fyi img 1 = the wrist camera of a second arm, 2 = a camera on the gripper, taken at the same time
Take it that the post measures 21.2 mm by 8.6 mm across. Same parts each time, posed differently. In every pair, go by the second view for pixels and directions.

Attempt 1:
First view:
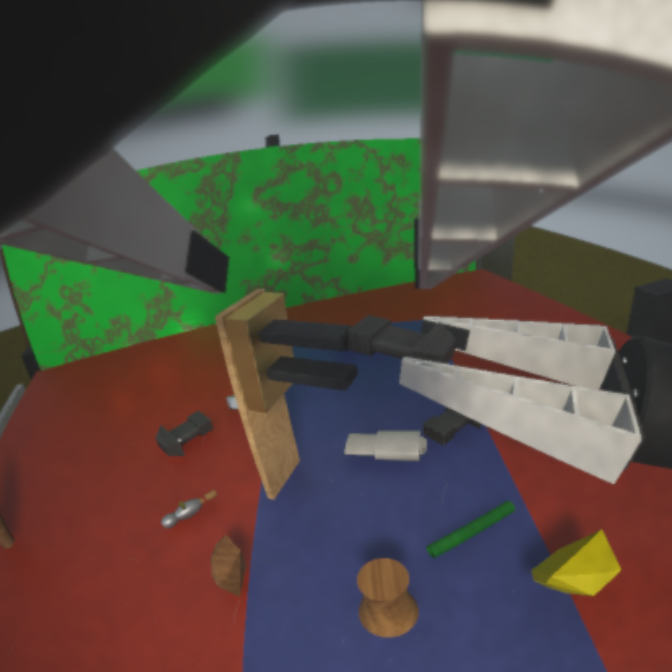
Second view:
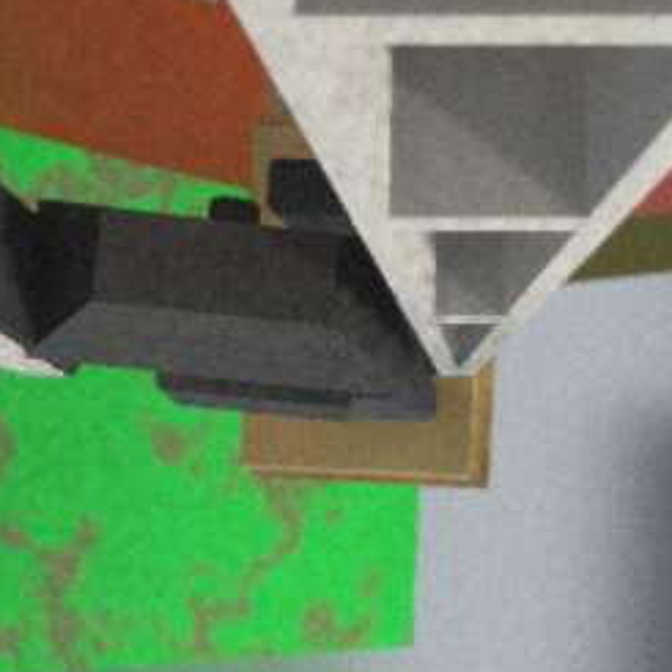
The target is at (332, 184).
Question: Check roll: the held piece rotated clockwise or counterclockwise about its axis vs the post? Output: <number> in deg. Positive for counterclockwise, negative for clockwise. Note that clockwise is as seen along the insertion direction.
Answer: -2

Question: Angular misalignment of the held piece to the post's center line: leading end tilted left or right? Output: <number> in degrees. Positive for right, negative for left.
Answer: -9

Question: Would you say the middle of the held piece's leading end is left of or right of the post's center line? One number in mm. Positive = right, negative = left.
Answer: -9.4

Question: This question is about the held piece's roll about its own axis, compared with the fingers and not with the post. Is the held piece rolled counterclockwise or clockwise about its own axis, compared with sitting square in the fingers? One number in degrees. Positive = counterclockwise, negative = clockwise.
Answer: -4
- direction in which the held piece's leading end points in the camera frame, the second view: [-0.15, 0.05, 0.99]

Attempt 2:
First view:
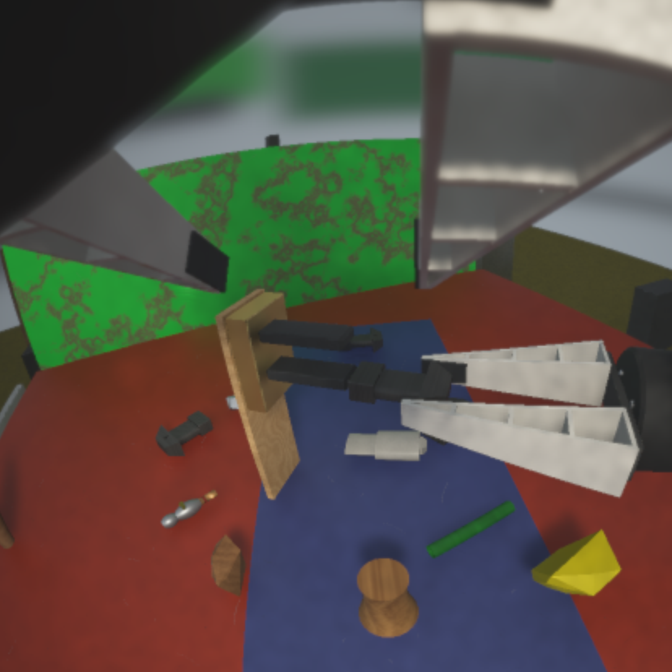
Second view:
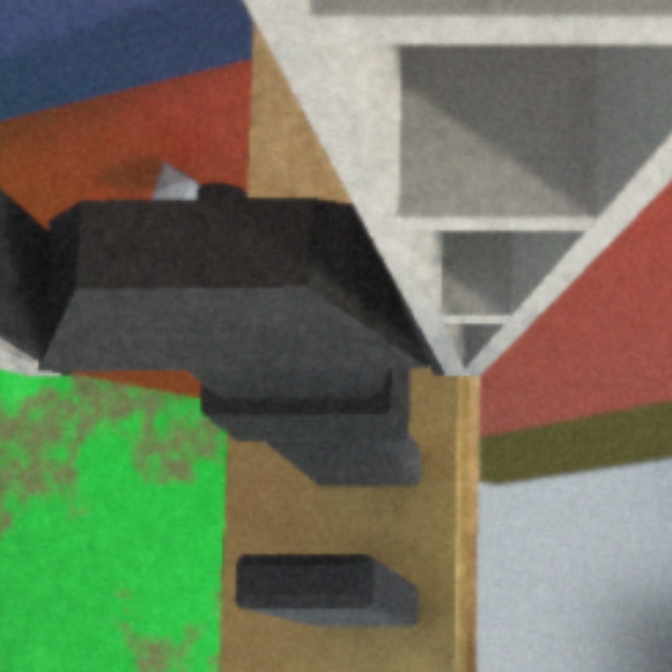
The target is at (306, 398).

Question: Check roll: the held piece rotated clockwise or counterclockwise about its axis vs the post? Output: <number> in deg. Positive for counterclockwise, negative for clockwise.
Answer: 0

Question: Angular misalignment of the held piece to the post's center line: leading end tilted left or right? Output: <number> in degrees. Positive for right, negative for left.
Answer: 2

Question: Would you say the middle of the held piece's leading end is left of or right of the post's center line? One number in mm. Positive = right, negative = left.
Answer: 3.0

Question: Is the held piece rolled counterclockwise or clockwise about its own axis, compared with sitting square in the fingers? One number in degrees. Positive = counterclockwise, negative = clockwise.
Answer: 0
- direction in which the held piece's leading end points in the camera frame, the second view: [0.03, 0.16, 0.99]
